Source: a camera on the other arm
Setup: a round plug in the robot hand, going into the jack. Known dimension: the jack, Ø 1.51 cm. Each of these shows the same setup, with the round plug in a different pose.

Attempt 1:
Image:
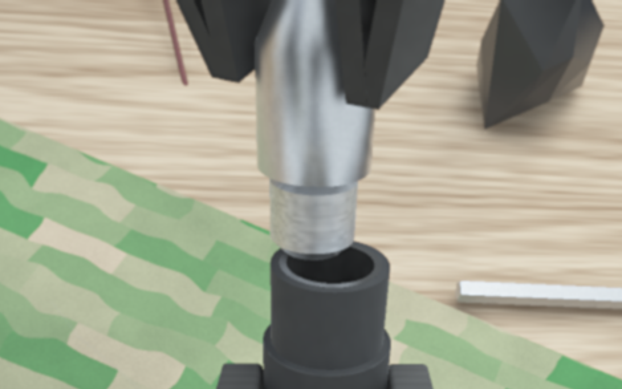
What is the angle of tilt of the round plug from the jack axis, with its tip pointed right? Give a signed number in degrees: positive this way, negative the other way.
0.0
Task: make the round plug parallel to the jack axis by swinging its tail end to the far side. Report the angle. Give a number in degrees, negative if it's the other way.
0.0
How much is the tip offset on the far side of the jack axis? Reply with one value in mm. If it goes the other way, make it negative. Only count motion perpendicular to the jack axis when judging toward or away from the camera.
+2.3
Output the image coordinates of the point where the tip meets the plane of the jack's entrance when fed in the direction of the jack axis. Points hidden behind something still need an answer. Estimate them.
x=311, y=256

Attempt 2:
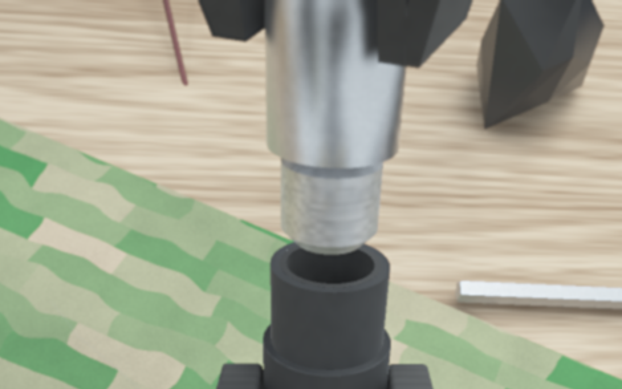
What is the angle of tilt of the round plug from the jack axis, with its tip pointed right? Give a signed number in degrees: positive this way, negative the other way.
0.0
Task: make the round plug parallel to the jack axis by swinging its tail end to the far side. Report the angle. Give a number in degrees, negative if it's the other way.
0.0
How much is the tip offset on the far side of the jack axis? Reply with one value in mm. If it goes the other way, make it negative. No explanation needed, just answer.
-11.8
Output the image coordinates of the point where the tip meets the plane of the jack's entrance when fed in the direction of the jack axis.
x=326, y=296

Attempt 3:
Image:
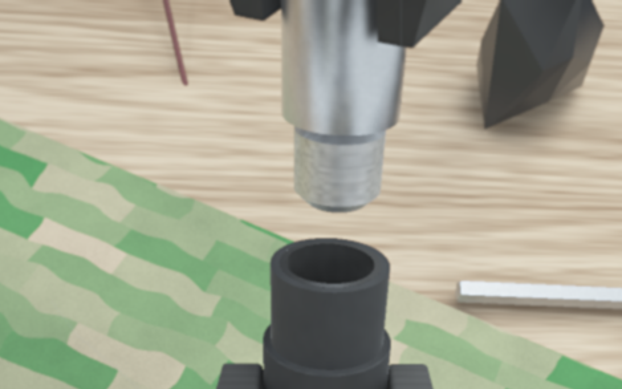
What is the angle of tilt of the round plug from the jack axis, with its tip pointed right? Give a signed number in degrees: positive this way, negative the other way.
0.0
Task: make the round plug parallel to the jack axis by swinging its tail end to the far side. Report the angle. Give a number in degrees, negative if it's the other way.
+2.8
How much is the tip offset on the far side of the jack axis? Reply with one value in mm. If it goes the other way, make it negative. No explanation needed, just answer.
+3.7
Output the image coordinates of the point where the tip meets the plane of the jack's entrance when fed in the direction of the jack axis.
x=334, y=253

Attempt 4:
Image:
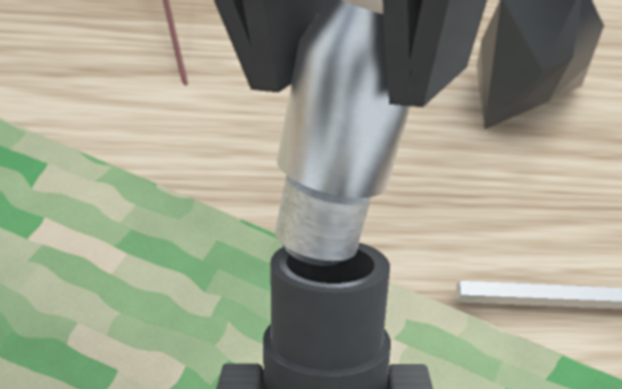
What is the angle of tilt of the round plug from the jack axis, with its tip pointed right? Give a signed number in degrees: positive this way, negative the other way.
-11.1
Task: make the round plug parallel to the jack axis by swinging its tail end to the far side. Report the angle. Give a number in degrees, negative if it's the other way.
+0.3
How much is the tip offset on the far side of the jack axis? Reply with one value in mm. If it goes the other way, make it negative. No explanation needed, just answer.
+2.2
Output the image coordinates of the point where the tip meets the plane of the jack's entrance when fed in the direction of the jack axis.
x=313, y=256

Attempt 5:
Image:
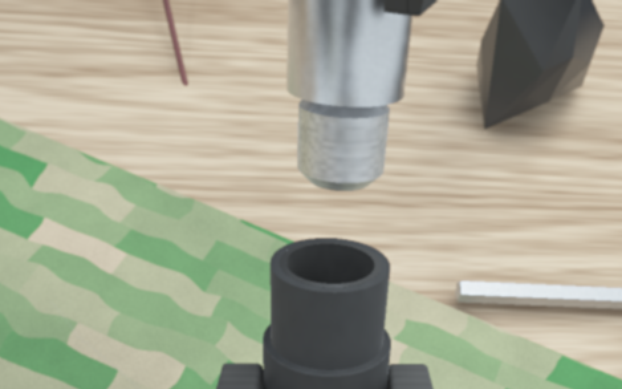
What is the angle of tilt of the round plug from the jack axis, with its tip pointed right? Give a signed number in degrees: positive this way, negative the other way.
-0.9
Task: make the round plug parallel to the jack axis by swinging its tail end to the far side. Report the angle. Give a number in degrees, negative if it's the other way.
-1.5
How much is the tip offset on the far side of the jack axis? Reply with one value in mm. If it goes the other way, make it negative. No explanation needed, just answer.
+5.6
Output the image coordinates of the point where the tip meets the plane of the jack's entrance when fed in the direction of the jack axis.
x=336, y=249

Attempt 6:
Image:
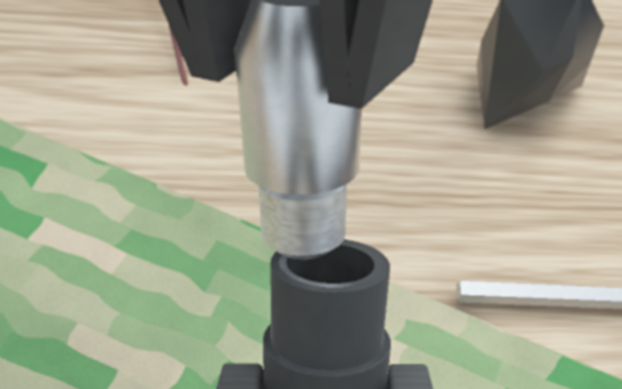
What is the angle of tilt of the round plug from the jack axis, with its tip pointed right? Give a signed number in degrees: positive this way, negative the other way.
+2.1
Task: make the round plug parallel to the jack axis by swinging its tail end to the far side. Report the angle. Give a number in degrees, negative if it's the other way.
+7.1
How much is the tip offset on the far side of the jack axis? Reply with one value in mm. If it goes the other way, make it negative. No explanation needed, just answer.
+2.6
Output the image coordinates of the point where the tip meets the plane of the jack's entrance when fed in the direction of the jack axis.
x=303, y=255

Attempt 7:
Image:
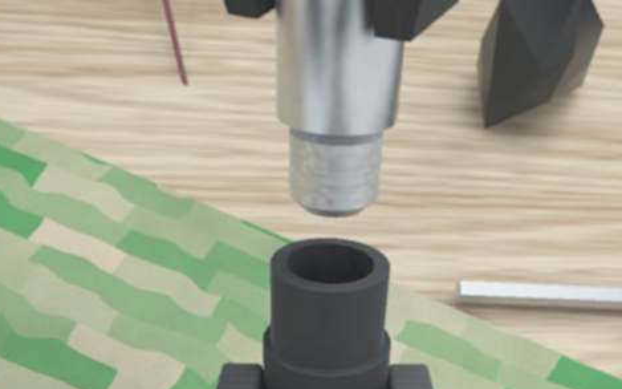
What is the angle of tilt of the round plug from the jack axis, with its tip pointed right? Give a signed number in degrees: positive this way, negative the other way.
0.0
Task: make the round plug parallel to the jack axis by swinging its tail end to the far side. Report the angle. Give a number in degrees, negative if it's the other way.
0.0
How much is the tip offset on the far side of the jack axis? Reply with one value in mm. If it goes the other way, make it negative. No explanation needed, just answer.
0.0
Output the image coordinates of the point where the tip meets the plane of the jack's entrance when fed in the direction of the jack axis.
x=330, y=263

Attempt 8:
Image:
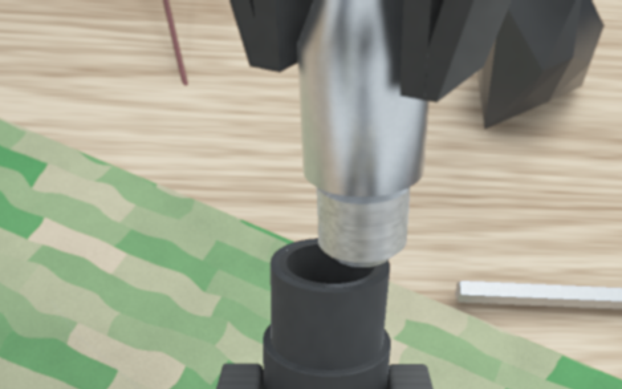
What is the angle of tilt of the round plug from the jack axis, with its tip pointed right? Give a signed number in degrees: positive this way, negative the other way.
+3.1
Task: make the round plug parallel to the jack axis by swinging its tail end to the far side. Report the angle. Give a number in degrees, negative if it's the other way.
+5.1
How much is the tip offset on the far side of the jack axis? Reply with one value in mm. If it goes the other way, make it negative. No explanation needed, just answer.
-3.1
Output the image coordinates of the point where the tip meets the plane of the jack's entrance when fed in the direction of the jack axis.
x=360, y=273
